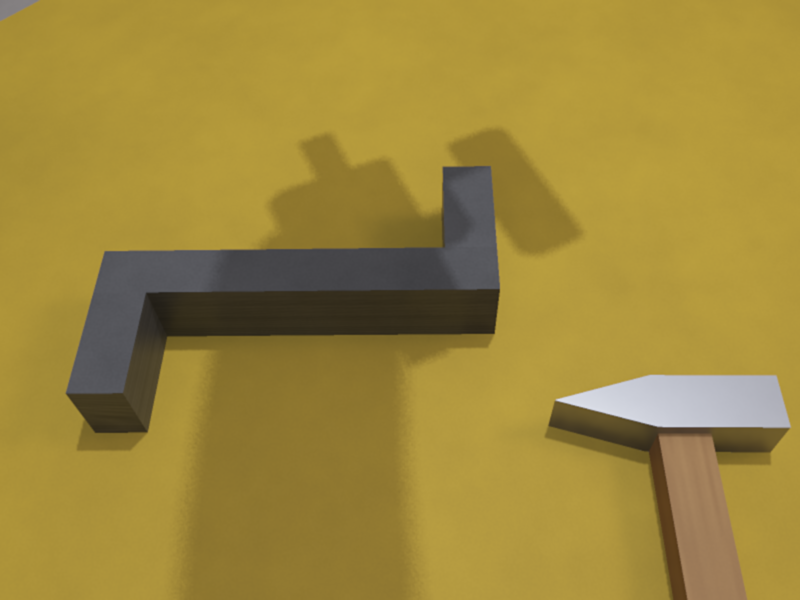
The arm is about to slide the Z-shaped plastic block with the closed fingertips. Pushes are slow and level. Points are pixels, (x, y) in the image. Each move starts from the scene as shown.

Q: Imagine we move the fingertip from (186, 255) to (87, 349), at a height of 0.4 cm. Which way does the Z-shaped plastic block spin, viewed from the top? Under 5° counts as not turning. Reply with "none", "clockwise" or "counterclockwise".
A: counterclockwise

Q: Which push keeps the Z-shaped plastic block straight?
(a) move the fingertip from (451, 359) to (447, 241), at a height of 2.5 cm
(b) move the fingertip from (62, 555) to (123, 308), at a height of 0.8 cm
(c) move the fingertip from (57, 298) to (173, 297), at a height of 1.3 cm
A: (c)

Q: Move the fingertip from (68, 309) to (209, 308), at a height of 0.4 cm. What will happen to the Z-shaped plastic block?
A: It slides along with almost no turn.

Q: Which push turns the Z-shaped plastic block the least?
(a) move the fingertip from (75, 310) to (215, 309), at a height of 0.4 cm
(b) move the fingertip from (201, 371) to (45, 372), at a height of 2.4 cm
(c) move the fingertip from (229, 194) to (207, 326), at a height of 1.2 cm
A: (a)

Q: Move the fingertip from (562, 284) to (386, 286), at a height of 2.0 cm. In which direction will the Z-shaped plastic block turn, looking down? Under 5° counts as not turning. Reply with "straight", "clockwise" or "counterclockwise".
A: straight

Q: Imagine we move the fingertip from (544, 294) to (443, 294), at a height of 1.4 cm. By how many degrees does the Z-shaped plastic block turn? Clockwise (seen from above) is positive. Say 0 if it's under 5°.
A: 0

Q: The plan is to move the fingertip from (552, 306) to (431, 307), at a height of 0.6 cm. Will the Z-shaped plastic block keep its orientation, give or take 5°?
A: Yes

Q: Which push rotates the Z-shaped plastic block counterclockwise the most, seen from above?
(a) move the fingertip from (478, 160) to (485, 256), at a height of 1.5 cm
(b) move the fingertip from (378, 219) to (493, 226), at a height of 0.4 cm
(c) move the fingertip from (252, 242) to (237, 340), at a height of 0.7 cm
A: (c)
